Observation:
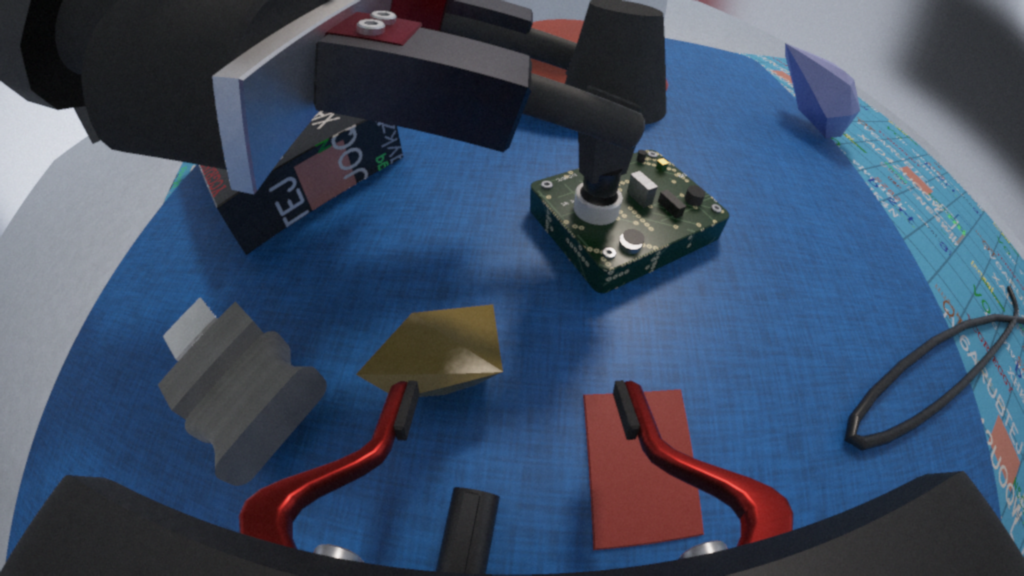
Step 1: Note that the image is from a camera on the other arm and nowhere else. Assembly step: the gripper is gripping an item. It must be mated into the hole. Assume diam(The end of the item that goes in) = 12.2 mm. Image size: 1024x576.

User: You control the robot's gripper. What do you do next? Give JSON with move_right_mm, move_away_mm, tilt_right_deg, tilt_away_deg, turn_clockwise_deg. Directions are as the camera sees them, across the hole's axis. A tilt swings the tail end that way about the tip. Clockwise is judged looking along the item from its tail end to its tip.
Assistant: {"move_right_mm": 0.0, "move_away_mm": 0.1, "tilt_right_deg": 0, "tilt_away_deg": 0, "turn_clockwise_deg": 0}
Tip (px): [600, 187]
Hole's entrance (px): [599, 193]
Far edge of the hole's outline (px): [601, 183]
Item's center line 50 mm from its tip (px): [621, 45]
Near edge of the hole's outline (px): [597, 204]
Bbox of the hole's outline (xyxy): [581, 182, 616, 205]
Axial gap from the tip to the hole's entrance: 2.9 mm
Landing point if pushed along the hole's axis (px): [599, 193]
